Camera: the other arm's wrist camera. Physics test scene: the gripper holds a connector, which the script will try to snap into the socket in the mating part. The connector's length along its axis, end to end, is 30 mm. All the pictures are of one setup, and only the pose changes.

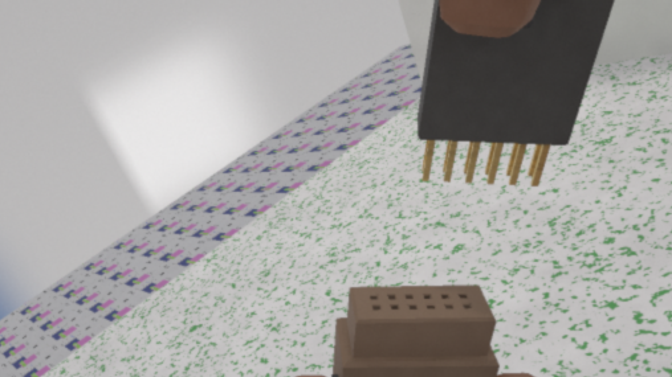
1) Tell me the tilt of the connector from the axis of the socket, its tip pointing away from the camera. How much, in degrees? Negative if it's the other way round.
3
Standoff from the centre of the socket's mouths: 1.84 cm

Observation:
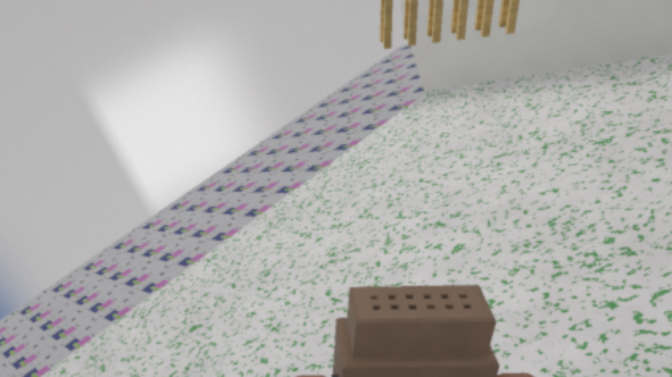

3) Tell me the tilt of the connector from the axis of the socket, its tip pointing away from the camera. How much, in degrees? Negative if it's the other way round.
4
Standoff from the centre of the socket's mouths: 3.40 cm

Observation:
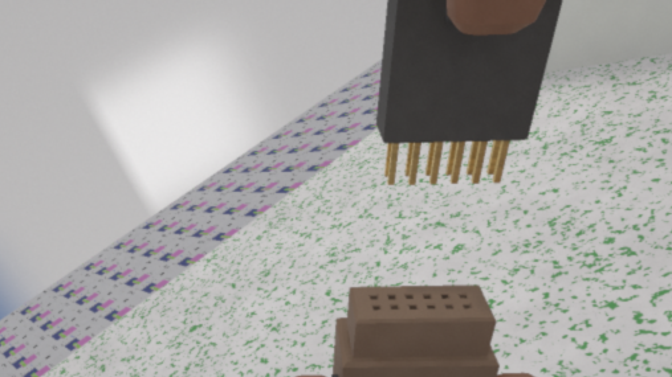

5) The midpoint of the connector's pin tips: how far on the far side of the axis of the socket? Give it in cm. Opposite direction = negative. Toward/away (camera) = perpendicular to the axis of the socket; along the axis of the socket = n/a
0.00

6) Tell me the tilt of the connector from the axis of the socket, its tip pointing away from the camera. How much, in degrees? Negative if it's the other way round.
0
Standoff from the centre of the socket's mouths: 1.82 cm

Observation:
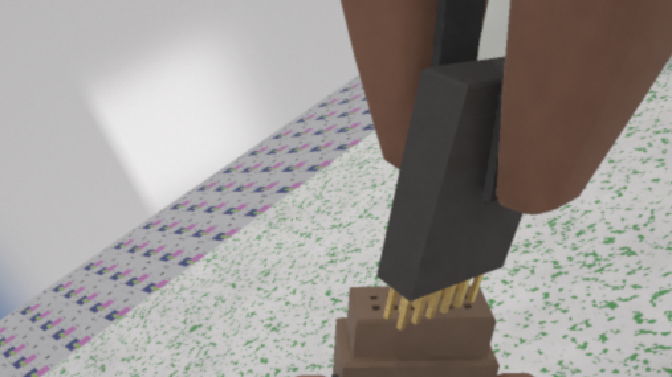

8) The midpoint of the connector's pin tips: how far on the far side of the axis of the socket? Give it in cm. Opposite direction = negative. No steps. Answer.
-0.53

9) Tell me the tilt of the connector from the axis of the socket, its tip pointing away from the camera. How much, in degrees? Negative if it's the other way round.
0
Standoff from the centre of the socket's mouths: 0.26 cm

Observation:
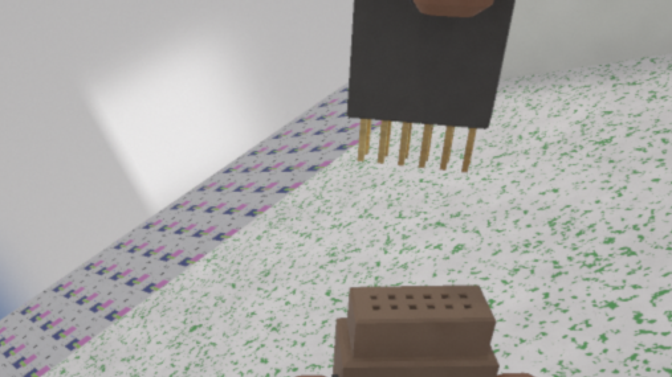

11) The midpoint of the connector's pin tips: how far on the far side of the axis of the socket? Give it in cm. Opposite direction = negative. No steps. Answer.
0.15

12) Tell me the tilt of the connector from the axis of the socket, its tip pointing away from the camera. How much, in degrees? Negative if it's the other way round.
-2
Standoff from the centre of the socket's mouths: 1.95 cm

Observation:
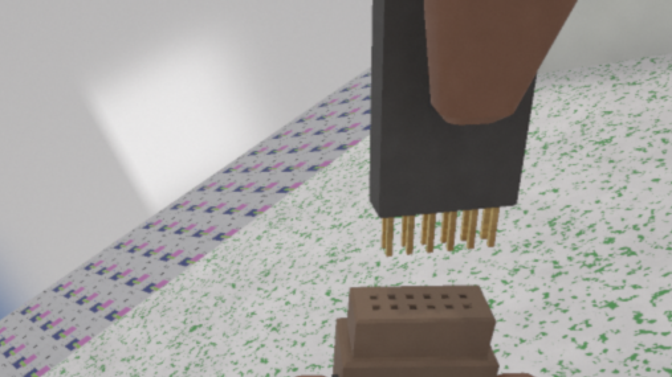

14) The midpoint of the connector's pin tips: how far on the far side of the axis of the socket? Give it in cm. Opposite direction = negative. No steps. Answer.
-0.33

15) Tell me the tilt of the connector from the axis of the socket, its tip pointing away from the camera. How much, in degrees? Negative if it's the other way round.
-5
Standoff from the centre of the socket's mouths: 1.07 cm

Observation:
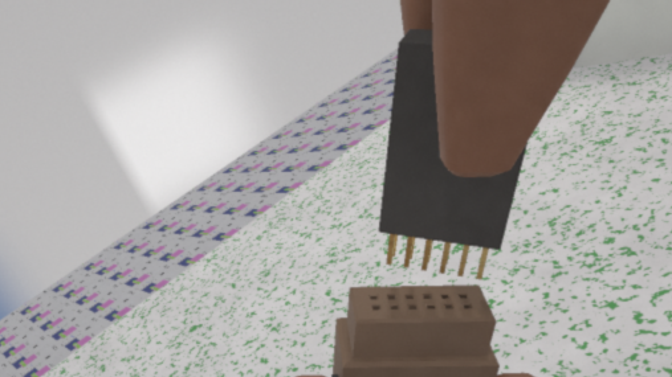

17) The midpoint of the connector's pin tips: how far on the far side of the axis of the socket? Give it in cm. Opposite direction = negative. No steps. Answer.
0.53

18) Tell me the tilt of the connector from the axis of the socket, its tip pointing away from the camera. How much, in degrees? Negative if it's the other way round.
0
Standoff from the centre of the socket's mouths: 0.28 cm

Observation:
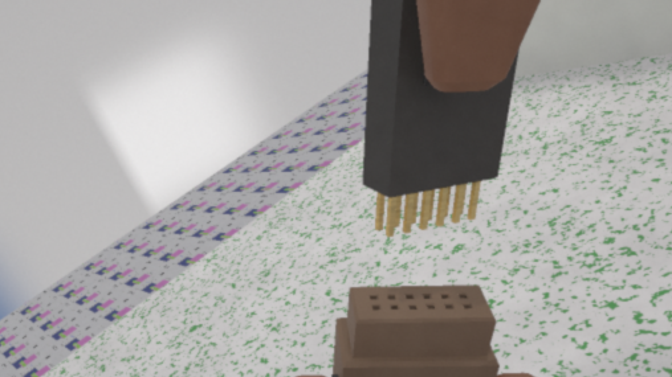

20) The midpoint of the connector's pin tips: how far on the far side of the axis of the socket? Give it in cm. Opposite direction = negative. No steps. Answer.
0.13

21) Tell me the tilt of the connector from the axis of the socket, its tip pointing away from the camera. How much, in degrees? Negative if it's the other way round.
-7
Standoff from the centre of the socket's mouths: 1.13 cm
